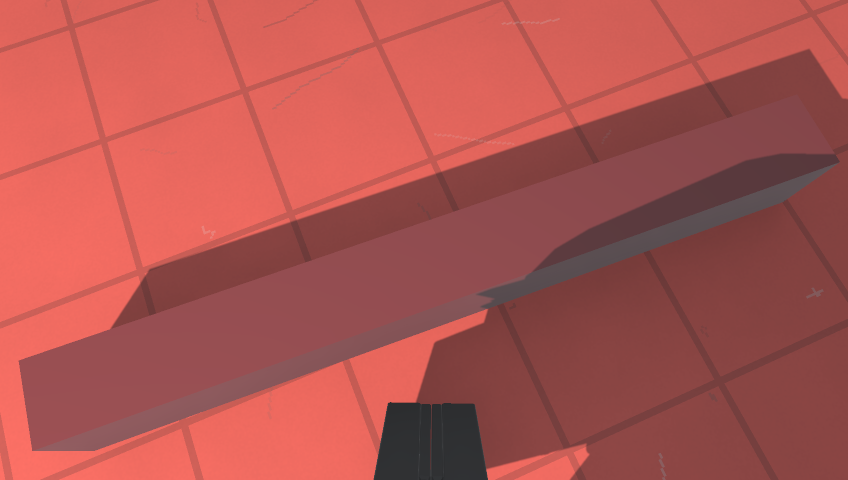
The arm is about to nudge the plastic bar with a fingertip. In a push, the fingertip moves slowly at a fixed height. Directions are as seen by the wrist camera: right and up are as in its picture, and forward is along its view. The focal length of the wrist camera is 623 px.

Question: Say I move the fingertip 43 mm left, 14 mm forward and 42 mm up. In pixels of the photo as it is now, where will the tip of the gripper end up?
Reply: (260, 261)

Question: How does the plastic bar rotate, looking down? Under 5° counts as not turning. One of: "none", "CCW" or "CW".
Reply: CW

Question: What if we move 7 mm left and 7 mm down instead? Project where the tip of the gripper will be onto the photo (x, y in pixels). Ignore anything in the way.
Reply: (402, 474)
